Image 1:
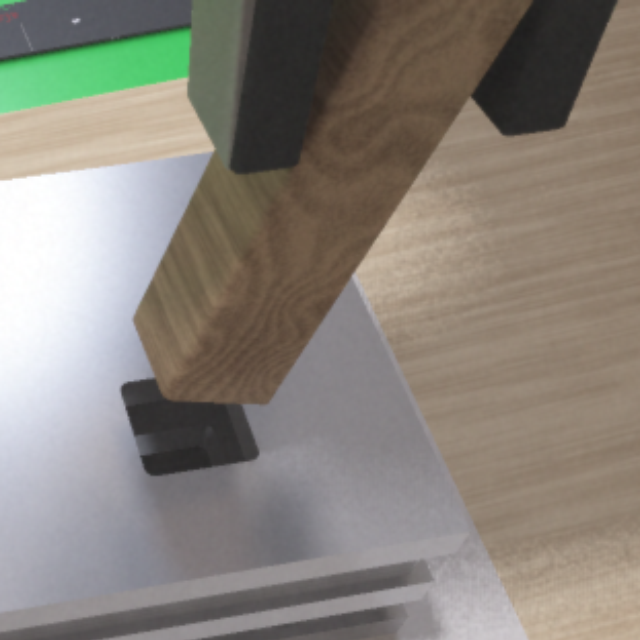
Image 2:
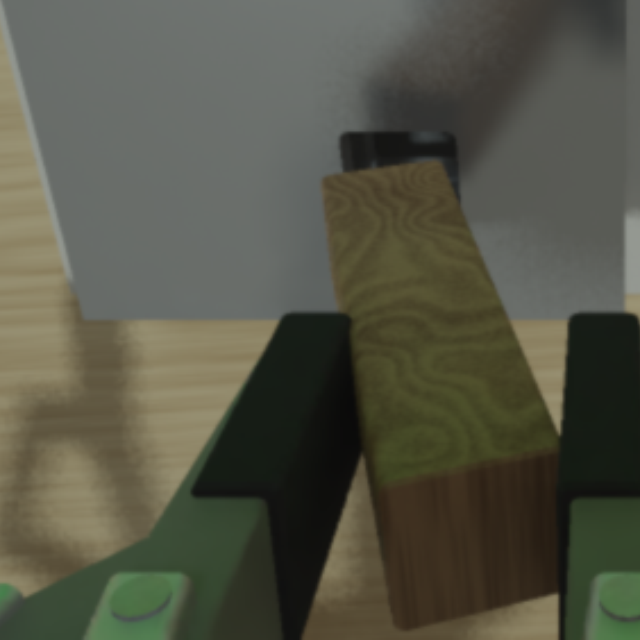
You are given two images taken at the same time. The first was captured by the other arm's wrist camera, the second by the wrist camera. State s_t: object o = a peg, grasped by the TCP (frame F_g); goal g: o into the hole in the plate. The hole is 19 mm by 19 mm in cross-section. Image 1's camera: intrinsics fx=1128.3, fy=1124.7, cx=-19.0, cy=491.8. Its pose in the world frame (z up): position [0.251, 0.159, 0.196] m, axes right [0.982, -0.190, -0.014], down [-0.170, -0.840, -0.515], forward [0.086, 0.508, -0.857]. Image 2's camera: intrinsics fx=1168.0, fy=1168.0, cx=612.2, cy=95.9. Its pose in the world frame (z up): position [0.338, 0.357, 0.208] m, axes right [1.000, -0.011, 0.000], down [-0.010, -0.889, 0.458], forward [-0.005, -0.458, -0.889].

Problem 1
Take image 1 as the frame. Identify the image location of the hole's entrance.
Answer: (188,420)
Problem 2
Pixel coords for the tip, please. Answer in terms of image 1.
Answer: (199,361)
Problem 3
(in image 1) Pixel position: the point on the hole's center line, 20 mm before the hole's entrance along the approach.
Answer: (207,344)
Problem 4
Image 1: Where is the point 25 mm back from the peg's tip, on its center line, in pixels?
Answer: (272,232)
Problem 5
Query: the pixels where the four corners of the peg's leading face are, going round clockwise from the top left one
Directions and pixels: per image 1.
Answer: (132,318), (230,325), (267,404), (164,400)
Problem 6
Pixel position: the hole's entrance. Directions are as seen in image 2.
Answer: (401,182)
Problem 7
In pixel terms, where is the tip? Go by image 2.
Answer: (386,220)
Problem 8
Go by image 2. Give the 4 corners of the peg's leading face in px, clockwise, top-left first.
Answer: (322,177), (439,161), (447,261), (334,280)
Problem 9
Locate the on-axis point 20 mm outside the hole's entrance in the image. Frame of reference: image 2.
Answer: (380,252)
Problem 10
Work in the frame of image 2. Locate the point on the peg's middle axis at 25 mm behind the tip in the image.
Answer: (410,301)
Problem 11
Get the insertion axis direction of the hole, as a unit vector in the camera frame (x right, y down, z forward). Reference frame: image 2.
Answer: [0.00, -0.46, 0.89]
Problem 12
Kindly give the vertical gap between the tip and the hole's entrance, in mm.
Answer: 13.8
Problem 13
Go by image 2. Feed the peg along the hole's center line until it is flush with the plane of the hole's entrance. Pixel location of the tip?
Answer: (401,174)
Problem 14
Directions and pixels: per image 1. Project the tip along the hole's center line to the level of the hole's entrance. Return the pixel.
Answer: (186,412)
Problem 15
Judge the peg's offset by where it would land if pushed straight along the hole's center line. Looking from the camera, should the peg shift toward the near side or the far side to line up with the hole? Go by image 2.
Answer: Far side
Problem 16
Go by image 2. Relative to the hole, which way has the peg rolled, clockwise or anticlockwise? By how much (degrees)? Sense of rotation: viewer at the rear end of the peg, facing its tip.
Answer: 0.0 deg
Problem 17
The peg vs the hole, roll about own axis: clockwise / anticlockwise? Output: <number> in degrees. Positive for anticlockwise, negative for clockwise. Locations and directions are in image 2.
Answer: 0.0
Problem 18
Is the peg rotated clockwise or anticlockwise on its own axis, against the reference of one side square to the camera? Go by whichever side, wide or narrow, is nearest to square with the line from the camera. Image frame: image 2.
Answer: Clockwise
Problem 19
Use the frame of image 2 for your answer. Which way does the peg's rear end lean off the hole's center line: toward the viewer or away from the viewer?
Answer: Toward
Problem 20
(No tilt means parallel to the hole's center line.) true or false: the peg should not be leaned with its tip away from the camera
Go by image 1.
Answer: false
